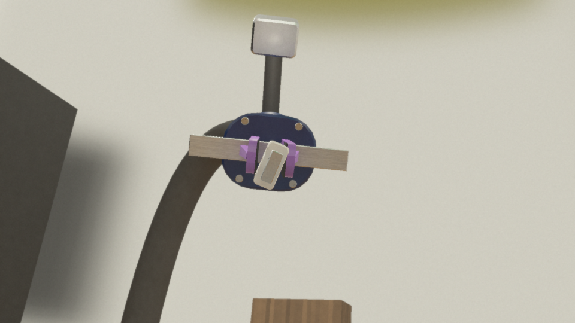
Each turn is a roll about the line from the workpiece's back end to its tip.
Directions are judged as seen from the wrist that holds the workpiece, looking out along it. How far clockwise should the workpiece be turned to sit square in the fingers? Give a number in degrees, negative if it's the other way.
17.6
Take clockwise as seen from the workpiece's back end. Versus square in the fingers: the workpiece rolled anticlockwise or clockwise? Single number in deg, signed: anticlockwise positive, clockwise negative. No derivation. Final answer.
17.6
